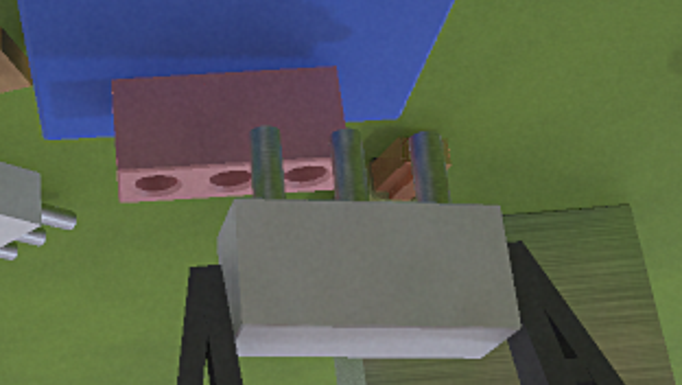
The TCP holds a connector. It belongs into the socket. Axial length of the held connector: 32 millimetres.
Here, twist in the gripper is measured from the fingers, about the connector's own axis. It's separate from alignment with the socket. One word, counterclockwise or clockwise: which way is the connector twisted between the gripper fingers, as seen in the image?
clockwise

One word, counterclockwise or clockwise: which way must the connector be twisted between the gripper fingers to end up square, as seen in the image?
counterclockwise
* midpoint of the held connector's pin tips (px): [344, 136]
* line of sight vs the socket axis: 66°
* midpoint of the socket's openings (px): [231, 181]

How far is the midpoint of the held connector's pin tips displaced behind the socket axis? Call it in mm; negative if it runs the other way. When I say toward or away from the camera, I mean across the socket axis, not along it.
-13.5

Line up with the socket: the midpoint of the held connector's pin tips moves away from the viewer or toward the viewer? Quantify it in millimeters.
13.5 mm away

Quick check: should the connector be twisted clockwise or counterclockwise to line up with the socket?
counterclockwise

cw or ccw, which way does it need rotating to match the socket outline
ccw
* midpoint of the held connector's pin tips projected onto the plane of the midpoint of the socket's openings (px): [343, 128]
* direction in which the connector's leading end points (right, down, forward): [-0.02, -0.92, 0.40]
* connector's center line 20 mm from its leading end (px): [359, 263]

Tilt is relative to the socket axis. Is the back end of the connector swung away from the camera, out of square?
No

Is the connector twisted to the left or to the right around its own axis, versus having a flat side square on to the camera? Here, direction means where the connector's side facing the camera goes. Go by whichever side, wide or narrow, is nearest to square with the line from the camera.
right
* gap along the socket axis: 1.3 mm
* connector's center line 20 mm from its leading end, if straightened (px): [364, 265]
